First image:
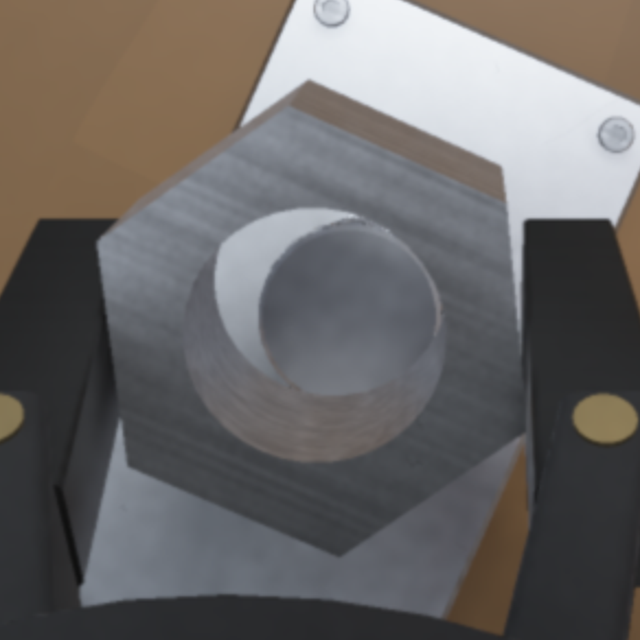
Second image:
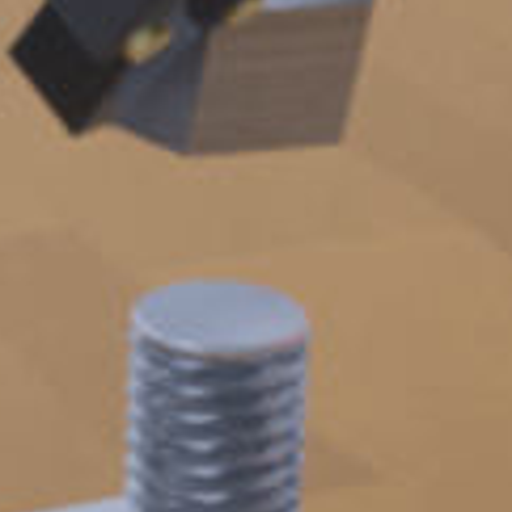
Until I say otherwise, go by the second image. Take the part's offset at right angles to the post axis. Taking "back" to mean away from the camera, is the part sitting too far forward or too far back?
too far back

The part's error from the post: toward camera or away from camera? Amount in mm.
Away from camera, 3 mm.

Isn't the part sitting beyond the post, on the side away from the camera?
Yes

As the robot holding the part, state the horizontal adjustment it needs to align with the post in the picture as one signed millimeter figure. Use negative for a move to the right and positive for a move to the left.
-4 mm

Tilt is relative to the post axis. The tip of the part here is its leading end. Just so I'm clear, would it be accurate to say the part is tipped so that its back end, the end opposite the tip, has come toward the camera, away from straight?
Yes

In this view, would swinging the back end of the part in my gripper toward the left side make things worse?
No

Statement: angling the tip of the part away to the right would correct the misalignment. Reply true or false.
true
